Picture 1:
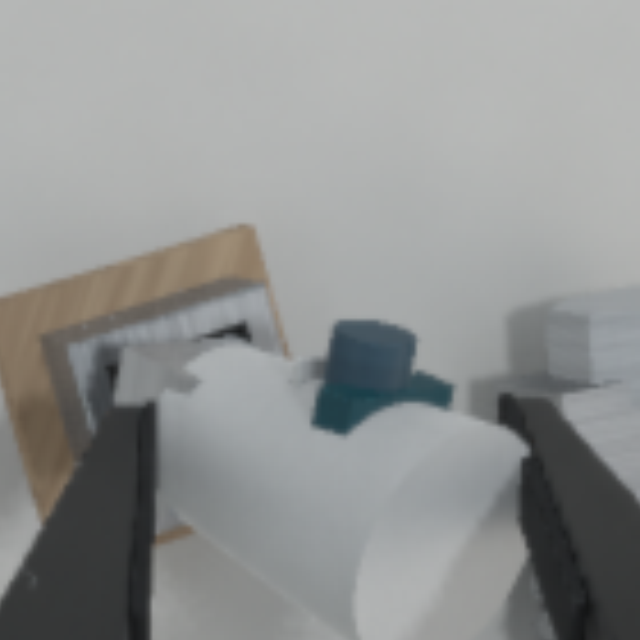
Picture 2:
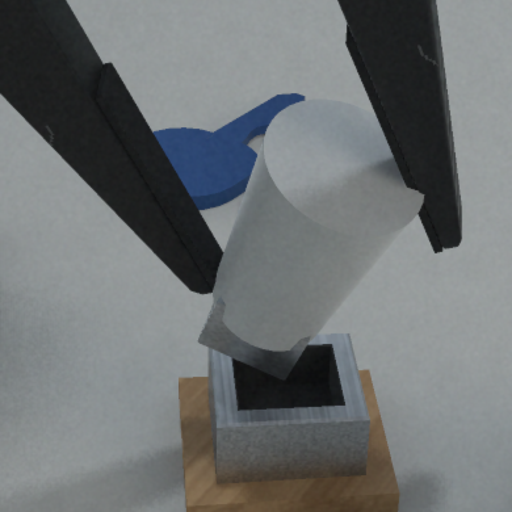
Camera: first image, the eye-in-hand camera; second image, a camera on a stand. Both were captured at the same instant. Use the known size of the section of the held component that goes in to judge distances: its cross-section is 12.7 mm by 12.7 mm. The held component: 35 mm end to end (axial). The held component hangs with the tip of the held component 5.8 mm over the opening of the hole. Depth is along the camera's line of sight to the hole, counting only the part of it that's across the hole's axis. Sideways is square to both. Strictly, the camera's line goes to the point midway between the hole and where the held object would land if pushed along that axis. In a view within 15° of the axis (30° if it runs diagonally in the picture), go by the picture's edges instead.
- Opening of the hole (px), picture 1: (196, 414)
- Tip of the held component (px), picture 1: (164, 404)
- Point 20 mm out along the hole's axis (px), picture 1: (279, 445)
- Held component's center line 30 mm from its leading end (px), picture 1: (406, 529)
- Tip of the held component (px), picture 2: (253, 328)
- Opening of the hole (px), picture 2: (286, 376)
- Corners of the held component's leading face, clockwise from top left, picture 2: (225, 279), (305, 315), (282, 379), (198, 343)
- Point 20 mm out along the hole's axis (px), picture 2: (291, 251)
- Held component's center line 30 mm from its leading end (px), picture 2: (331, 190)
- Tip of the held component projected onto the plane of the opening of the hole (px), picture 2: (252, 363)
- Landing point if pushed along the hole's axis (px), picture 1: (144, 396)
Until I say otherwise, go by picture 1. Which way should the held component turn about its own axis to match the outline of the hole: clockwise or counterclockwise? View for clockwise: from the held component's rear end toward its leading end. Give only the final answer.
Counterclockwise
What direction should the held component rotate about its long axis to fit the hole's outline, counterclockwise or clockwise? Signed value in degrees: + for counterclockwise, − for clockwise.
18
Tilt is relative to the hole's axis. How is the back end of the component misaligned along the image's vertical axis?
Tilted down
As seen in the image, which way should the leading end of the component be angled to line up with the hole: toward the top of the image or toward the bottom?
bottom
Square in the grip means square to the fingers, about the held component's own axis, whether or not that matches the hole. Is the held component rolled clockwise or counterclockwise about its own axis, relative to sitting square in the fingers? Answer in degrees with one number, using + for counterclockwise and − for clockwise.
-12
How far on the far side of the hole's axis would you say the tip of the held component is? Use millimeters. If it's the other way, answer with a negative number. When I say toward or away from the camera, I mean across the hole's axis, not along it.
-5.5
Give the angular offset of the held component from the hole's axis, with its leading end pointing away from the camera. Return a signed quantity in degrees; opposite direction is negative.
-25
